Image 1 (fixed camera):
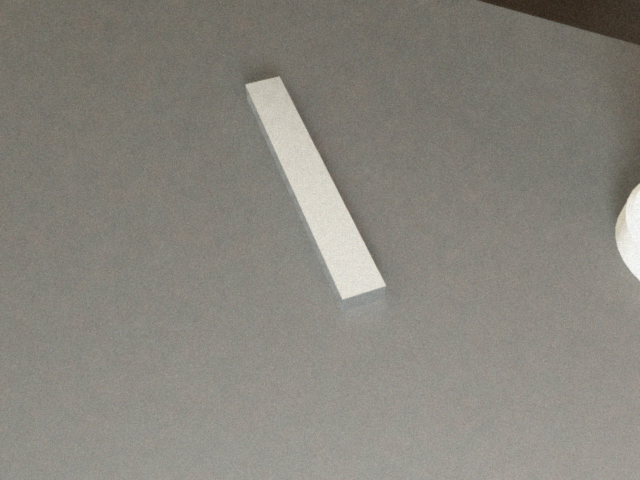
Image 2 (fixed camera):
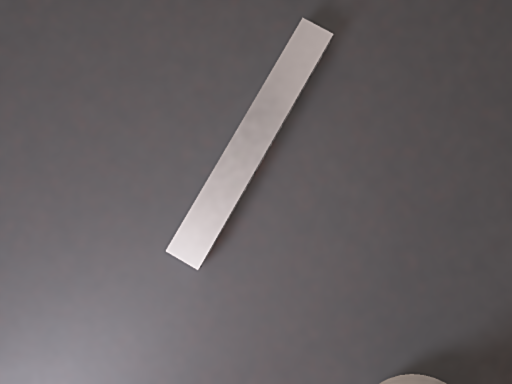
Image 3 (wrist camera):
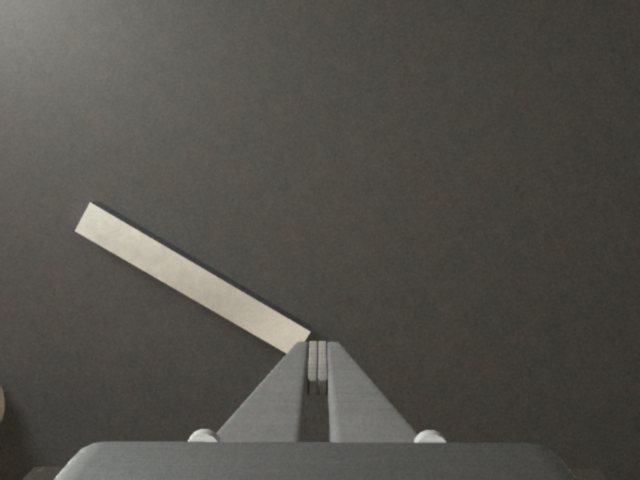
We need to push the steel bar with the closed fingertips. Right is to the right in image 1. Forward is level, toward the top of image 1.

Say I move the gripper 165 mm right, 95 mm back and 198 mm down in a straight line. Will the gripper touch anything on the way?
No.
